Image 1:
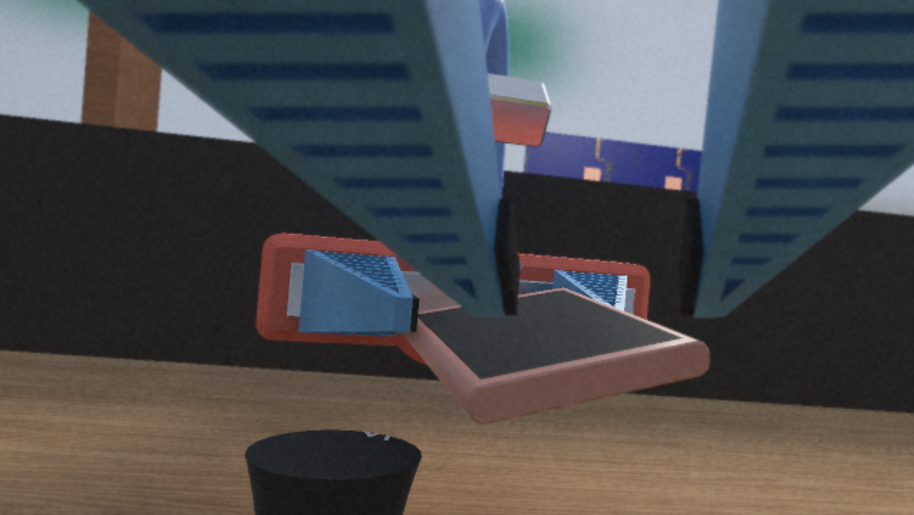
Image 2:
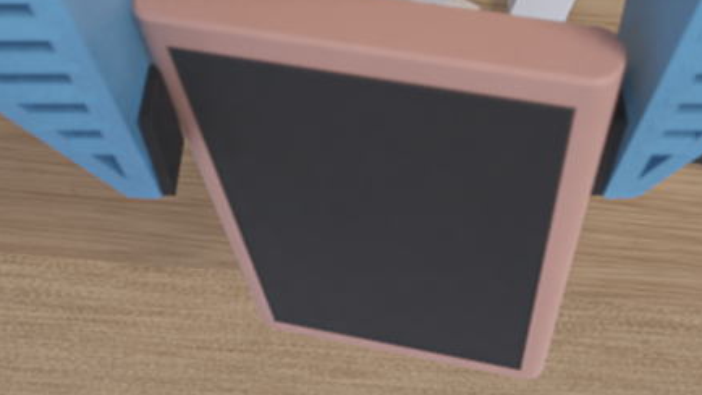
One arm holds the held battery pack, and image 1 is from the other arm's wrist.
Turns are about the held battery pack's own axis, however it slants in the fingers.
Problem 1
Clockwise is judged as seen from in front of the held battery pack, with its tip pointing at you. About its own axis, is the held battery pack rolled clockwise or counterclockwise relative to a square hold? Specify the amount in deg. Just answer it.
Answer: Counterclockwise, 13°
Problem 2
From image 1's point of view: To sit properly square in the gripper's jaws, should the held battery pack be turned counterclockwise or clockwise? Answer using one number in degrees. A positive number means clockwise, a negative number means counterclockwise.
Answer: 13
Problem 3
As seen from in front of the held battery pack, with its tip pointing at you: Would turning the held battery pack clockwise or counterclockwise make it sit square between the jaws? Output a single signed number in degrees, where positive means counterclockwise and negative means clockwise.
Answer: -13
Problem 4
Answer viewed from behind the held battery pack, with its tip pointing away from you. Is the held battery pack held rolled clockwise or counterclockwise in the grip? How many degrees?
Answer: Clockwise, 13°
